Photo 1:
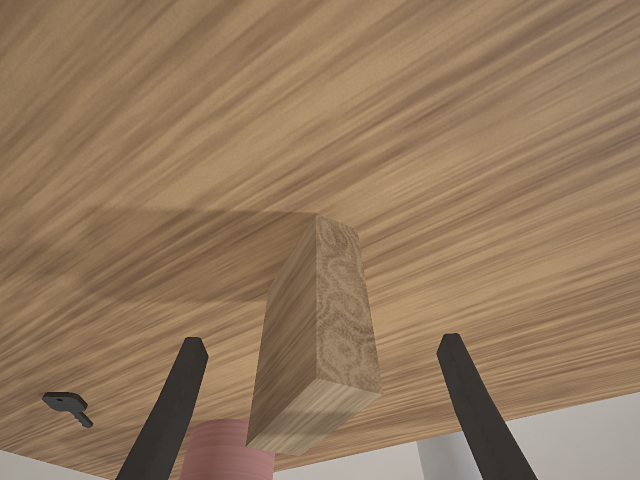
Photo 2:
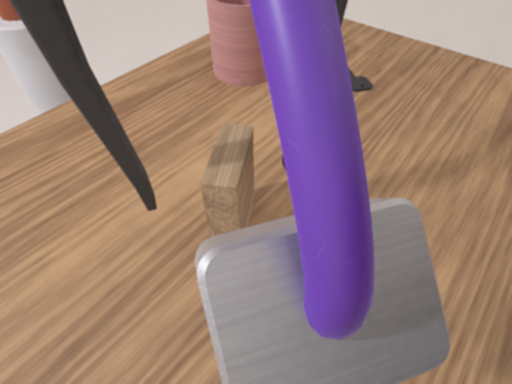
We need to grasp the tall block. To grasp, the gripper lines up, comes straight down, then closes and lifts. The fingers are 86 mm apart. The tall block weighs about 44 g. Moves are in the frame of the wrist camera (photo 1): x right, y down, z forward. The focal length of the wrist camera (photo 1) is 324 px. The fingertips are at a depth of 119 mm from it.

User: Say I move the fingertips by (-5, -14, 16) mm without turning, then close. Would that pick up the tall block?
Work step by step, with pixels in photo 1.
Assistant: Open fingertips: (206, 302) and (413, 299)
Their height above the table: 23 mm
Way in: clear.
The fingers overlap it by 48 mm from their tips.
Width at the pads: 28 mm
Once gripped, the pads press on it head-on.
Weight: about 44 g
Center of mass: (308, 325), 1 mm horizontally from the middle of where it's gripped
The pads can hold that.
Answer: Yes.
